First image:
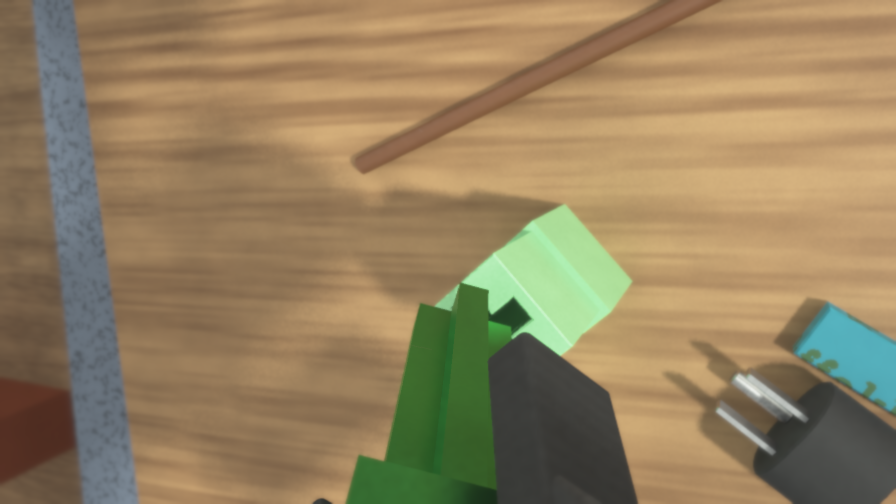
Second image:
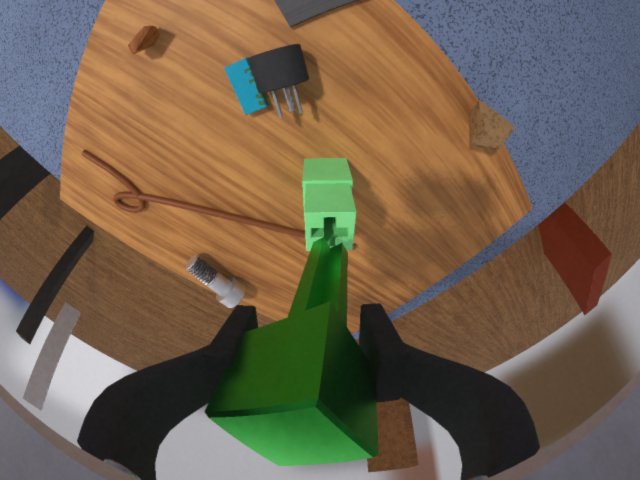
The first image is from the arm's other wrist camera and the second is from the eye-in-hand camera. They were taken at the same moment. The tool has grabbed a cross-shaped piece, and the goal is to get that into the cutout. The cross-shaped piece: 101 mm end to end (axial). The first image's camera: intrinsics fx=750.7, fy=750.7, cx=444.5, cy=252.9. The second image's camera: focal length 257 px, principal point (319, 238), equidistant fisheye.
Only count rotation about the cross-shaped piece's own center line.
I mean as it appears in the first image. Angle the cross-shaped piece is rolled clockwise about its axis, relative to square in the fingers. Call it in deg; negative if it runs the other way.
-28

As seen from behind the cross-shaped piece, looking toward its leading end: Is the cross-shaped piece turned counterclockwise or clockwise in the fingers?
counterclockwise
